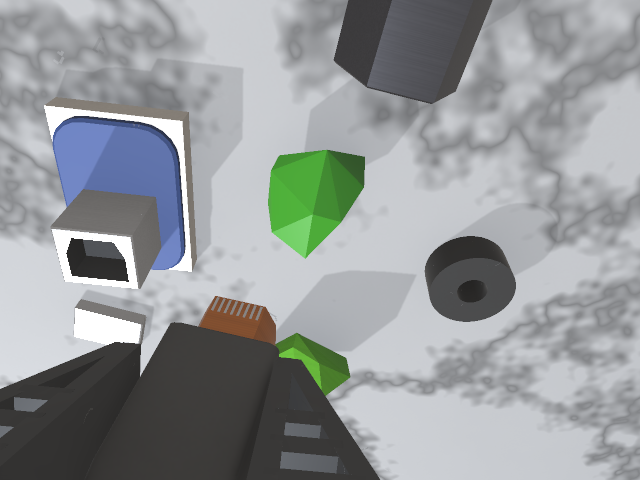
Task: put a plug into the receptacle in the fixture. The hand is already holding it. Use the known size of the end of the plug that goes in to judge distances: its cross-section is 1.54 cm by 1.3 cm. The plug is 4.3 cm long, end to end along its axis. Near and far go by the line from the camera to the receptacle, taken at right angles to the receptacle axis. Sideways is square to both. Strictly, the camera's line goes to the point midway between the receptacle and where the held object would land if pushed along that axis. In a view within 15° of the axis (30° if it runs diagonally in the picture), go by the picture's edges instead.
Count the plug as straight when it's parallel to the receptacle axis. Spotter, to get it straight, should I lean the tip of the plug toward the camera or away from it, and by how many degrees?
Away from the camera, 10°
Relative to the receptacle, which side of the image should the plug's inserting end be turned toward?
Left
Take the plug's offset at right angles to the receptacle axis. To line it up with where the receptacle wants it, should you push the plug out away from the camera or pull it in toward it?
Push out
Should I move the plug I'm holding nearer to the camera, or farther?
I should move it farther.
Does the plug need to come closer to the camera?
No.
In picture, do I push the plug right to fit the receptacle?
No
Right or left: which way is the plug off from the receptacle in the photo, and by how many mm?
Right, 36 mm
